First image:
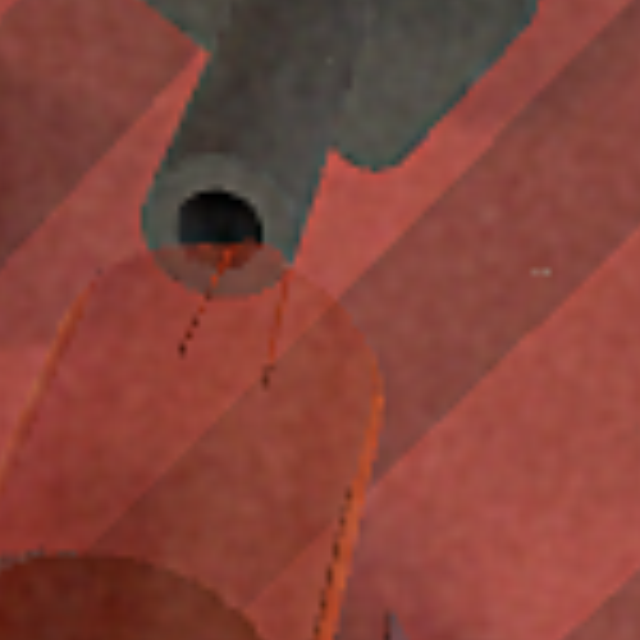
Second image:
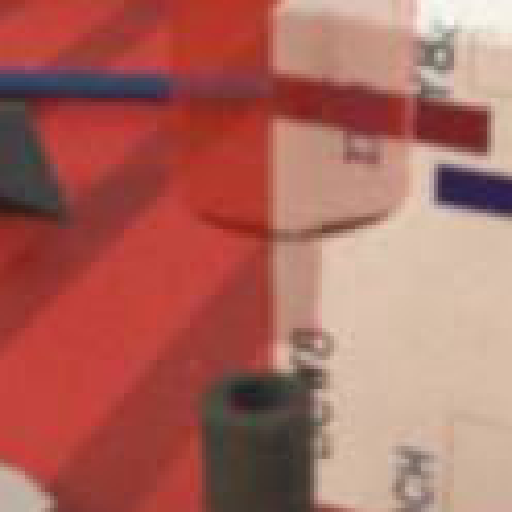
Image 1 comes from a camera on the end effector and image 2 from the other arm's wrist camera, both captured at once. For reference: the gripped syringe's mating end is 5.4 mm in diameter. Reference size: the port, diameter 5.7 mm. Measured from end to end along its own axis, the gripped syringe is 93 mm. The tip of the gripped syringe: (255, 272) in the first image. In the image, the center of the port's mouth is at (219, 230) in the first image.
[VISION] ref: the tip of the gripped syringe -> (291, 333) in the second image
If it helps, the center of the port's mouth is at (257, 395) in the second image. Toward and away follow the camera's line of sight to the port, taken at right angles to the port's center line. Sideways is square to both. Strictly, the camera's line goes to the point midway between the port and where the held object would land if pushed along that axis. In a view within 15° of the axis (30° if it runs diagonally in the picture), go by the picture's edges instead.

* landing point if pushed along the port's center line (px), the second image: (291, 388)

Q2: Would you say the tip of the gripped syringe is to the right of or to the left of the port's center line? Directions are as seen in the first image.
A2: right
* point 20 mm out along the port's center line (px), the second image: (255, 189)
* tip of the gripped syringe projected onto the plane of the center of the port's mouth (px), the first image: (269, 231)
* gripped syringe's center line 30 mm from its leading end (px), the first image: (164, 544)

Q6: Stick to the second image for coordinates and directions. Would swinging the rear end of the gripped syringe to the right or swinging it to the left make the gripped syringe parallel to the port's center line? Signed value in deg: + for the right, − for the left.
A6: 0
